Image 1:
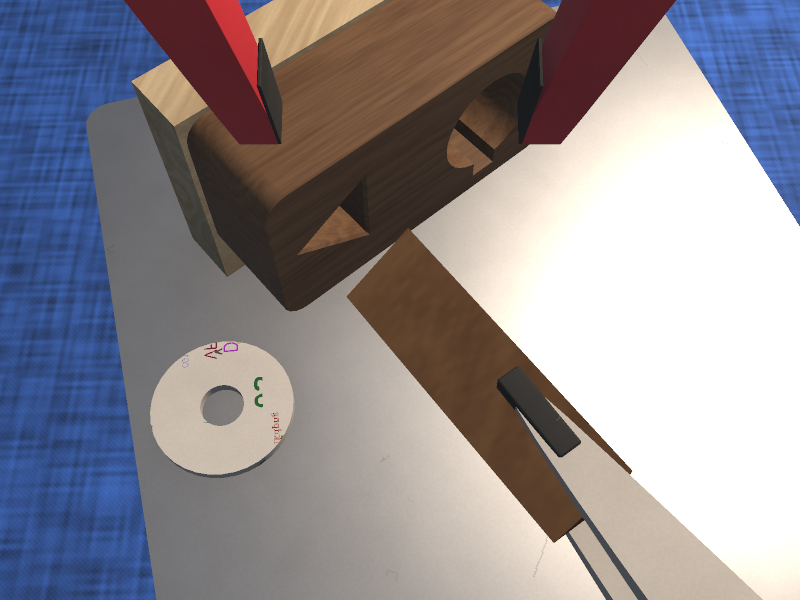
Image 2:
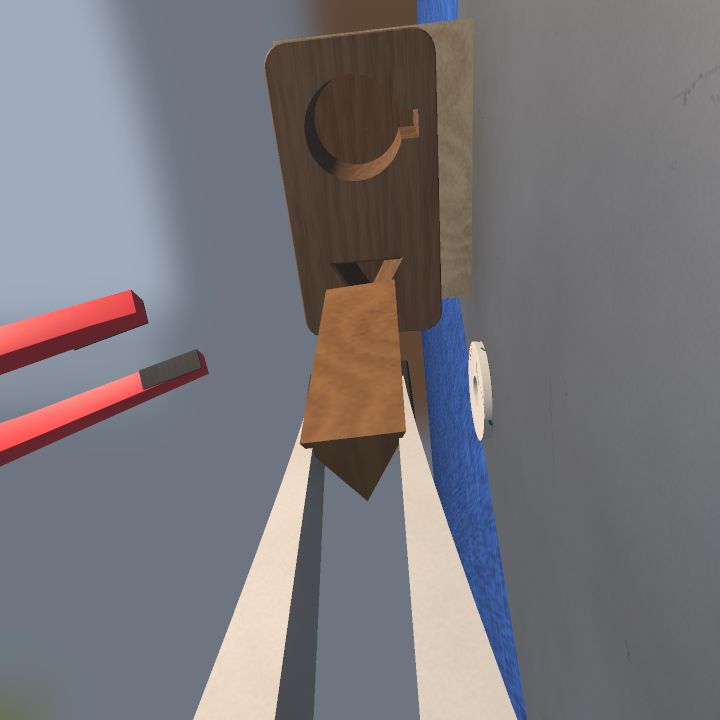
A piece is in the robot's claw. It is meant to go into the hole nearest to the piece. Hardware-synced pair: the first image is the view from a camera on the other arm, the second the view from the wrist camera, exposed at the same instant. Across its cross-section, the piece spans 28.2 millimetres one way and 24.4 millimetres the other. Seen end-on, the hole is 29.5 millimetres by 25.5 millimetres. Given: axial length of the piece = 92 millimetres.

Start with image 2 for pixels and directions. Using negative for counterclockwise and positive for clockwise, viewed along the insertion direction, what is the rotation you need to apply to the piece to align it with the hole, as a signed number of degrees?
+4°
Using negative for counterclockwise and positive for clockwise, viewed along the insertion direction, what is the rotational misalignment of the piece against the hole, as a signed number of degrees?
-4°
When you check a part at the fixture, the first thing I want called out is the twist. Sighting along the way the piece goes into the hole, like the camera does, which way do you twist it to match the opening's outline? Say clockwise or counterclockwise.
clockwise
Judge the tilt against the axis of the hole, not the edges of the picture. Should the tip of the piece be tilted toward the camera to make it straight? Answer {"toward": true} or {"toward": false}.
{"toward": false}
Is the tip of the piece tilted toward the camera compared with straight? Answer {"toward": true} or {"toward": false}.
{"toward": true}
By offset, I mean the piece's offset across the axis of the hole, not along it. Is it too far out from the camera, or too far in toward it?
Too far out from the camera, 0.8 mm.
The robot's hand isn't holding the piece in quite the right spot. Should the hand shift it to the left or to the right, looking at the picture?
It should shift it to the right.
